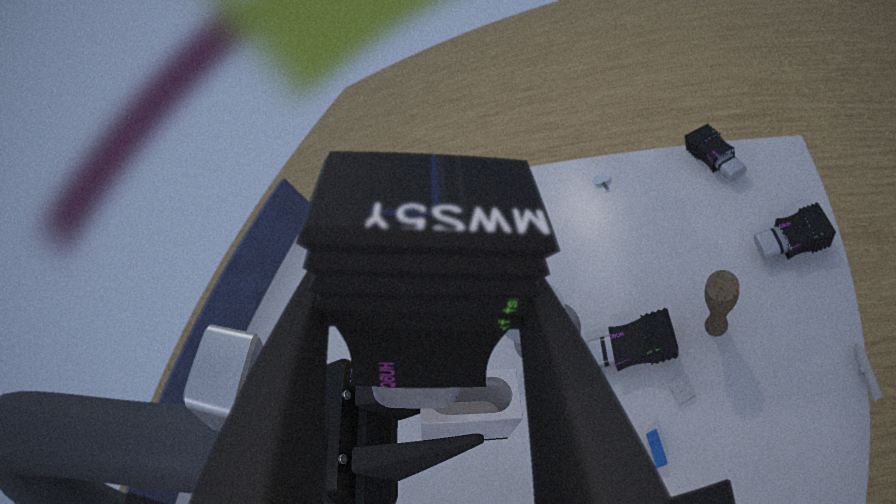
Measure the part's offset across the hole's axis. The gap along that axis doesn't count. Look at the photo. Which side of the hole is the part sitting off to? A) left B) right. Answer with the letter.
A

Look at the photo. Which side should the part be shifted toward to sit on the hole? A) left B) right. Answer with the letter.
B

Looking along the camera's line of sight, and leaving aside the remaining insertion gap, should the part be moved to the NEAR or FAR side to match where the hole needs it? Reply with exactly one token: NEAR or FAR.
FAR

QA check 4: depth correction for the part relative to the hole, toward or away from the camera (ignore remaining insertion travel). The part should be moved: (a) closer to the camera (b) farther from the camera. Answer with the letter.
b

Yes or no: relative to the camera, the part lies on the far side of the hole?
No

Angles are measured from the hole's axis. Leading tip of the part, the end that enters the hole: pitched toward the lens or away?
Toward the lens

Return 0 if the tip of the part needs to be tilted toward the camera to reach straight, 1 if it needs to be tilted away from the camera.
1

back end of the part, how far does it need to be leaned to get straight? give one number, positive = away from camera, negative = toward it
-3°

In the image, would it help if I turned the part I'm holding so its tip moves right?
Yes

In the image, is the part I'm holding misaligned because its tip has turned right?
No

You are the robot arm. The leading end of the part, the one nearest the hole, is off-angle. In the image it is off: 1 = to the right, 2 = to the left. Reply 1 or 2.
2
